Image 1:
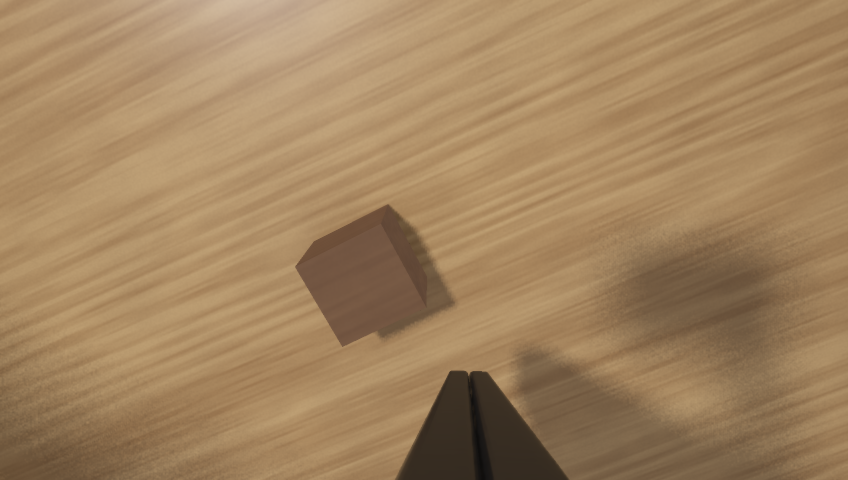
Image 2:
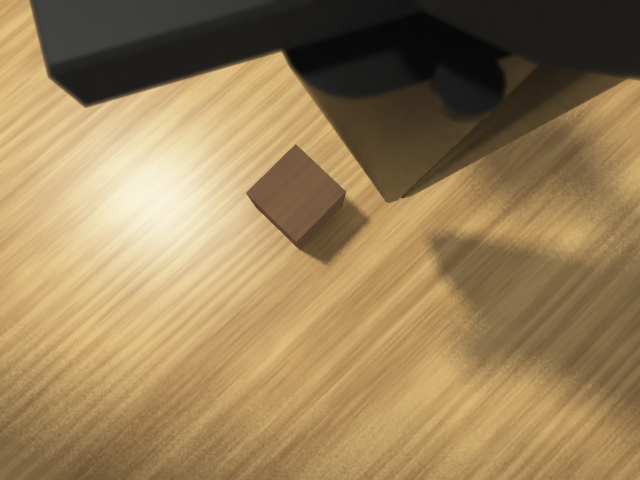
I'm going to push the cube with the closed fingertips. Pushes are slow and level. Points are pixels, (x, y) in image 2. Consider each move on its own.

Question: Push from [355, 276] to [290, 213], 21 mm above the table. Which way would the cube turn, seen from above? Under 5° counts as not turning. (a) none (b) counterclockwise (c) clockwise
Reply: c

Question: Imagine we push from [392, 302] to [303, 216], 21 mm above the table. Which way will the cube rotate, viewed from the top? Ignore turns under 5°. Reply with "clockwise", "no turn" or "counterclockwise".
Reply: clockwise

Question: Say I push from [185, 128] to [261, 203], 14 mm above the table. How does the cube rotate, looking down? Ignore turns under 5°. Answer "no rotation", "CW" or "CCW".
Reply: CCW

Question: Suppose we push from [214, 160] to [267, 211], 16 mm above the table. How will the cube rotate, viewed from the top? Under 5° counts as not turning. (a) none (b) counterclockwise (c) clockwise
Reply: b

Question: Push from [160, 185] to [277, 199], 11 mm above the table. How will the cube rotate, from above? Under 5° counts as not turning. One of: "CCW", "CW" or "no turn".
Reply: CCW

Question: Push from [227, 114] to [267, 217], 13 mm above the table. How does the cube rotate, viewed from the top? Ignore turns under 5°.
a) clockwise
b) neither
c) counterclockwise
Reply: c

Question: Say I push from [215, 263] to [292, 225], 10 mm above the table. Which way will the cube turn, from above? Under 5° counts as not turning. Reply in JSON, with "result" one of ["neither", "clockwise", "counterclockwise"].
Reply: {"result": "counterclockwise"}

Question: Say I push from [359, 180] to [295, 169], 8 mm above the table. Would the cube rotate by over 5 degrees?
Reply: Yes.
